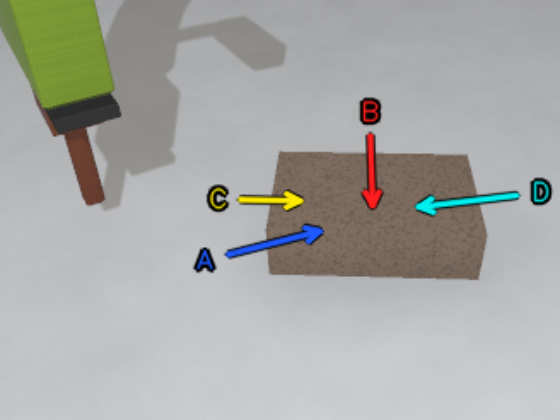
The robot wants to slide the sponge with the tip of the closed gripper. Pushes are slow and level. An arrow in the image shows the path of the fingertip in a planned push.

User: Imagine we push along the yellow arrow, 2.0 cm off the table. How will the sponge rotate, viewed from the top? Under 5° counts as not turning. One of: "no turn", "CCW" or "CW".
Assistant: no turn
